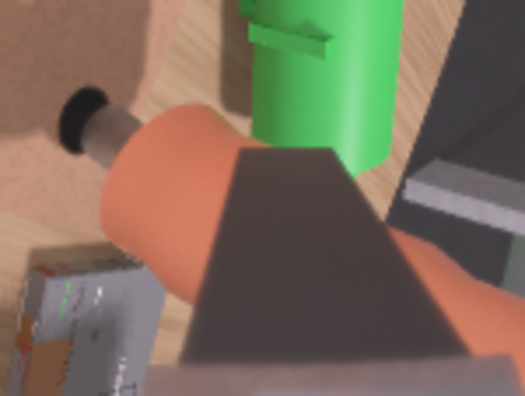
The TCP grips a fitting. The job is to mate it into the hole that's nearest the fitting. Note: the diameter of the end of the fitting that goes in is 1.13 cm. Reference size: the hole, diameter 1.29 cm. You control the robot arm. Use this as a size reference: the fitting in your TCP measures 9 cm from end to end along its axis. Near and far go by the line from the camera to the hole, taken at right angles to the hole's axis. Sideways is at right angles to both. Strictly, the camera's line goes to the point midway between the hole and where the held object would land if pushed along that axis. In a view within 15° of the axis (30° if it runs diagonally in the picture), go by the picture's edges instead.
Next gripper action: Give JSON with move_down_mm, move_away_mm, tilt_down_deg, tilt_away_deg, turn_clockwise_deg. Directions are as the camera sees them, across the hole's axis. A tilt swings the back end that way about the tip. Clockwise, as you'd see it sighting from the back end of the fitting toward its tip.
{"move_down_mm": -0.3, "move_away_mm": -1.8, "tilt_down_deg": -12, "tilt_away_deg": 1, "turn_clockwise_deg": 0}
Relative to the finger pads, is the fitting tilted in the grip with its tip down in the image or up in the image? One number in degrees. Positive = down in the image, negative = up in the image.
-9
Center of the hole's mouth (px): [85, 121]
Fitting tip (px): [104, 130]
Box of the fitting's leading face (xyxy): [81, 105, 126, 154]
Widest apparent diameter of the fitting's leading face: 56 px
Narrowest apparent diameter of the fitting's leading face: 37 px
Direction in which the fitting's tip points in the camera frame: [-0.70, -0.36, 0.61]
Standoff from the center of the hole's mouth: 4 mm
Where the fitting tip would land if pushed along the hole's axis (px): [90, 125]
